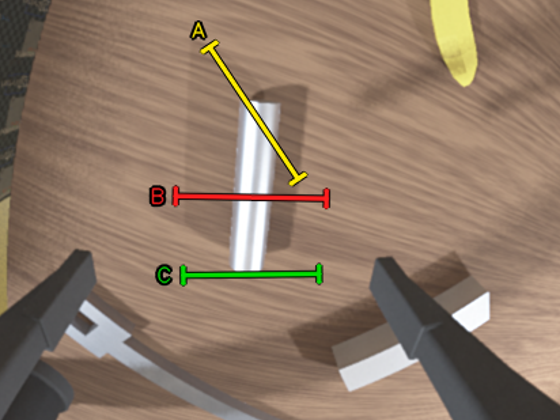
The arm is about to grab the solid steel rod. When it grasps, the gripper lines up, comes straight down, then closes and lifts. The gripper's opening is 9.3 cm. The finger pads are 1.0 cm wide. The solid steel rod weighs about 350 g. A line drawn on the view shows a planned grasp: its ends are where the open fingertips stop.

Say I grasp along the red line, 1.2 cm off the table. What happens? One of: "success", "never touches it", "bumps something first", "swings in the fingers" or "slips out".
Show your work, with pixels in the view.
Open fingertips: (175, 196) and (326, 198)
Way in: clear.
The fingers overlap it by 1.1 cm from their tips.
Width at the pads: 2.2 cm
Once gripped, the pads press on it about 5° from head-on.
Weight: about 350 g
Center of mass: (253, 189), 0.6 cm horizontally from the middle of where it's gripped
The pads can hold that.
Answer: success
